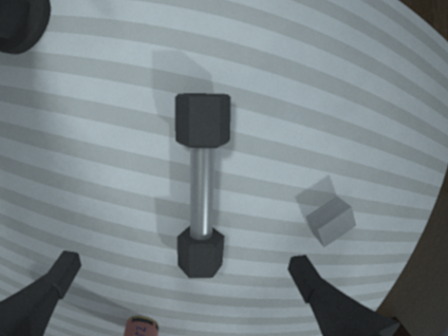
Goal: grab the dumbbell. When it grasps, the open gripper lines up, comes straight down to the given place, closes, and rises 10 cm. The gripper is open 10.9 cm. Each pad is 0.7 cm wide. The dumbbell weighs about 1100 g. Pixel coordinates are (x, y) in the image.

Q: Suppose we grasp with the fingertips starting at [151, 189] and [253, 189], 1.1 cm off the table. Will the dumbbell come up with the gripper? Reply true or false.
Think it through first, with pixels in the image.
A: Way in: clear.
The fingers overlap it by 2.3 cm from their tips.
Width at the pads: 2.3 cm
Once gripped, the pads press on it head-on.
Weight: about 1100 g
Center of mass: [201, 192], 0.2 cm horizontally from the middle of where it's gripped
The pads can hold that.
Answer: true
